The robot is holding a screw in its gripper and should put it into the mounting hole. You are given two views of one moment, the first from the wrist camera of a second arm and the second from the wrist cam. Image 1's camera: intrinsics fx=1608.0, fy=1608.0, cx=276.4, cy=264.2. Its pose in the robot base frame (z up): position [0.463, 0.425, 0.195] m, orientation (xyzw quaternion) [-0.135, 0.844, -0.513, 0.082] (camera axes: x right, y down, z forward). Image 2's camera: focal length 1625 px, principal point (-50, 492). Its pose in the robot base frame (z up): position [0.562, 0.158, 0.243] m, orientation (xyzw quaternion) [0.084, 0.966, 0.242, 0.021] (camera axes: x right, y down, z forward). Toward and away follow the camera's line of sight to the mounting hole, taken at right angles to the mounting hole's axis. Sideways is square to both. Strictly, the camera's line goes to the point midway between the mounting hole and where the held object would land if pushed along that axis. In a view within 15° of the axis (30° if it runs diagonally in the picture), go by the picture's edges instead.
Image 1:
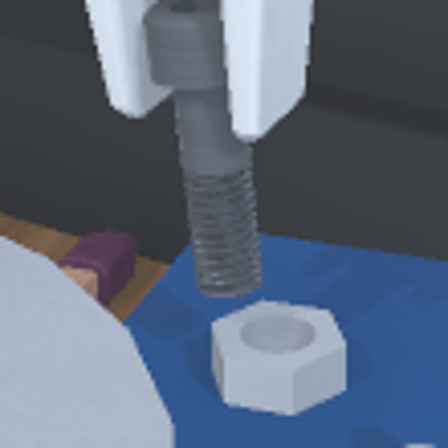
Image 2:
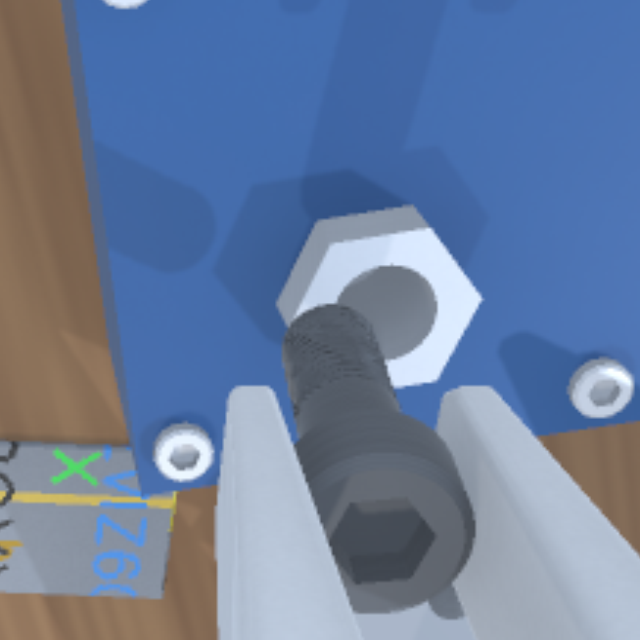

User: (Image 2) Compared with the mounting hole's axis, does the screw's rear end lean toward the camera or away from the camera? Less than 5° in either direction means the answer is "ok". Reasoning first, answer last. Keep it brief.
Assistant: Tip at (328, 345)
30 mm back along its center line: (363, 476)
If it were straight, that would be at (397, 477)
The difference has a component of 16.7 px toward the camera
At about 9.71 px/mm, that's 16.7 / 9.71 = 1.7 mm
Its rear end leans asin(1.7 / 30) = 3° that way, so its tip points away from the camera
So: ok
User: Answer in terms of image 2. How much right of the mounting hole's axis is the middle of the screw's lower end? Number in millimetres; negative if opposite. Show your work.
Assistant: Tip at (328, 345), mounting hole at (384, 314)
Gap along the axis ≈ 6.7 mm
Pushed straight in, it lands at (315, 321)
Its miss has a component of 63.9 px left
Scale that way ≈ 9.53 px/mm
Offset = 63.9 / 9.53 = 6.7 mm
So: -6.7
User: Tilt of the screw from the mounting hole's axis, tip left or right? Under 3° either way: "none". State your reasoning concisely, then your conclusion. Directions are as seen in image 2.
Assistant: Tip at (328, 345)
30 mm back along its center line: (363, 476)
If it were straight, that would be at (397, 477)
The difference has a component of 28.9 px left
At about 11.56 px/mm, that's 28.9 / 11.56 = 2.5 mm
Its rear end leans asin(2.5 / 30) = 5° that way, so its tip points right
So: right
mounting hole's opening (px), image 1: (277, 333)
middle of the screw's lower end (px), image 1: (229, 284)
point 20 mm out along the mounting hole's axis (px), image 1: (277, 209)
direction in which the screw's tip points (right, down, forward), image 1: [0.09, 0.91, 0.41]
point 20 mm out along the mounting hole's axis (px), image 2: (433, 390)
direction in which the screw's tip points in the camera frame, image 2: [0.10, -0.47, 0.88]
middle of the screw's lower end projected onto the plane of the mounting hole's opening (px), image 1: (230, 324)
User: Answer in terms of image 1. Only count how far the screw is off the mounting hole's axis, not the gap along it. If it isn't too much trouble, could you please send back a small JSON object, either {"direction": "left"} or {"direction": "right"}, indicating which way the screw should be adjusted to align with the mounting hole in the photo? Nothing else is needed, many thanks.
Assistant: {"direction": "right"}
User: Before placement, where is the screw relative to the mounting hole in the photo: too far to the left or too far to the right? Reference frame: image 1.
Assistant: It's too far to the left.
